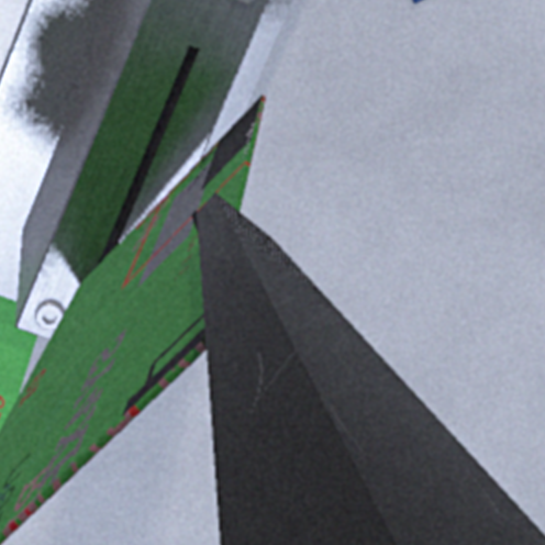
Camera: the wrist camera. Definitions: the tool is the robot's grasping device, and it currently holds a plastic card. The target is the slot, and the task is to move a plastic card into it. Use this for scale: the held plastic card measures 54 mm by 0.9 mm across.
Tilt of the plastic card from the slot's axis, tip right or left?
right

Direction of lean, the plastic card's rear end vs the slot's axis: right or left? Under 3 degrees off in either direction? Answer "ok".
left
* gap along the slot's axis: 0.005 m
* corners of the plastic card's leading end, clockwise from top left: [257, 99], [261, 102], [86, 284], [83, 280]
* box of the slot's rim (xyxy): [83, 45, 199, 302]
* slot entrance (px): [140, 176]

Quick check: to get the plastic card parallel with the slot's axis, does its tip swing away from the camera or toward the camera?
toward
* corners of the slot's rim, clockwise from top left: [188, 45], [199, 49], [93, 302], [83, 298]
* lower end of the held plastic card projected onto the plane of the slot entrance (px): [165, 185]

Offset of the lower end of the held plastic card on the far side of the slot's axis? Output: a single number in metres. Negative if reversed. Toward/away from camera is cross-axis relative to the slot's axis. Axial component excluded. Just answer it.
0.003

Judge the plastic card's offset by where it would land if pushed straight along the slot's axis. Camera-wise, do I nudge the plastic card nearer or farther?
nearer
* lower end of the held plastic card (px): [168, 195]

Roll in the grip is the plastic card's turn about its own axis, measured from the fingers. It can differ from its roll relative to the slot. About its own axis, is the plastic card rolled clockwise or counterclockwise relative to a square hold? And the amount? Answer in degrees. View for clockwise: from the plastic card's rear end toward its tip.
clockwise, 1.1 degrees
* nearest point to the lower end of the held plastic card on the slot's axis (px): [143, 186]

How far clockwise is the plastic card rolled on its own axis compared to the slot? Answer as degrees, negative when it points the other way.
17.9
